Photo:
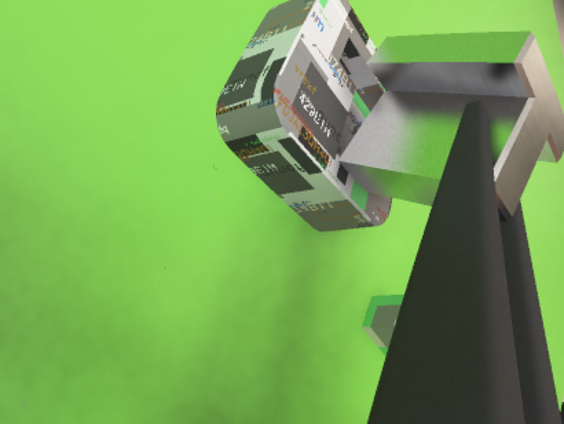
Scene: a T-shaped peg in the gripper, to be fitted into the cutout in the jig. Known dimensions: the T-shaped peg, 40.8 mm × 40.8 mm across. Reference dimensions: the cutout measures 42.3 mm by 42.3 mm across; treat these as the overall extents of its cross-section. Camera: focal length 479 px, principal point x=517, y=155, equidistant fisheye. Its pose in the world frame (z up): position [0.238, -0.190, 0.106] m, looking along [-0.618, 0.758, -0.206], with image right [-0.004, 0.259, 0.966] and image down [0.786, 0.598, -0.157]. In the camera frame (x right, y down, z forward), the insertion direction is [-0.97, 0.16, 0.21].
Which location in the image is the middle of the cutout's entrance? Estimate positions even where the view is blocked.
x=363, y=119

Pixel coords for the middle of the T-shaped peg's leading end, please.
x=382, y=125

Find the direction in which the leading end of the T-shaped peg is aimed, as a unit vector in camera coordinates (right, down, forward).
[-0.87, -0.11, 0.47]

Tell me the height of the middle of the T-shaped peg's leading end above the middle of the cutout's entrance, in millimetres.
9.3 mm

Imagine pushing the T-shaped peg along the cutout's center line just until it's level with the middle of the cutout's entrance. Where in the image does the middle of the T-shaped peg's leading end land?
x=358, y=131

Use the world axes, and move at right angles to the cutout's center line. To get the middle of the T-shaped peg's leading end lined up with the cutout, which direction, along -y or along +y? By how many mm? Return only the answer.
+y, 1.2 mm

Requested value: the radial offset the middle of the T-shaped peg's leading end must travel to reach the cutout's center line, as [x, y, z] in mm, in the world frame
[-6.1, 1.2, 0.0]

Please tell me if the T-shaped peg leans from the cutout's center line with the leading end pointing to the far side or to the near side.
Far side

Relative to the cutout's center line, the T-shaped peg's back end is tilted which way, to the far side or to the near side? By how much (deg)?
Near side, 19.1°

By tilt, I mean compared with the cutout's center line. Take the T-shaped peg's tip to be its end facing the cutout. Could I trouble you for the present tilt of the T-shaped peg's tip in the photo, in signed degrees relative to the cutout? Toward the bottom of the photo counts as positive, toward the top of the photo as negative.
-12.1°

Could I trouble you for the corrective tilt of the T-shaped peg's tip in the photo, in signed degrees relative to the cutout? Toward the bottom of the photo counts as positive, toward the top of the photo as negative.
+12.1°

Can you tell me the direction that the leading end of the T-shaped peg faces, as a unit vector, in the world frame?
[-0.38, 0.07, -0.92]

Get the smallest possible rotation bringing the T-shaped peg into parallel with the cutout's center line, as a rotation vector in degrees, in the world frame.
[-4, -22, 0]

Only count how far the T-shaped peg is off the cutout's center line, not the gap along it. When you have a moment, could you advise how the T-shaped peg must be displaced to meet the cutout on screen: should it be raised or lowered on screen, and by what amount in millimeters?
Raised, 3.3 mm

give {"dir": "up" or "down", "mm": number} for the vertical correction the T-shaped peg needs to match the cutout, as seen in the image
{"dir": "up", "mm": 3.3}

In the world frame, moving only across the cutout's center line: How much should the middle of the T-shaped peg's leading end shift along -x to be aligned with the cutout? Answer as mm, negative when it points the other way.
6.1

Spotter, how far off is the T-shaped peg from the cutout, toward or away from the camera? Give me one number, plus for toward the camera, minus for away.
+5.3 mm

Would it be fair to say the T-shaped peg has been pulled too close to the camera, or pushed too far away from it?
pulled

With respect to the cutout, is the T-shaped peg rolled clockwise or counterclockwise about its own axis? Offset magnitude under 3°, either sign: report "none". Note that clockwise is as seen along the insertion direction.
none

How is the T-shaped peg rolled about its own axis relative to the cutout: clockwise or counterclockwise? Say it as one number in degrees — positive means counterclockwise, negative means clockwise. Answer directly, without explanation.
-1.1
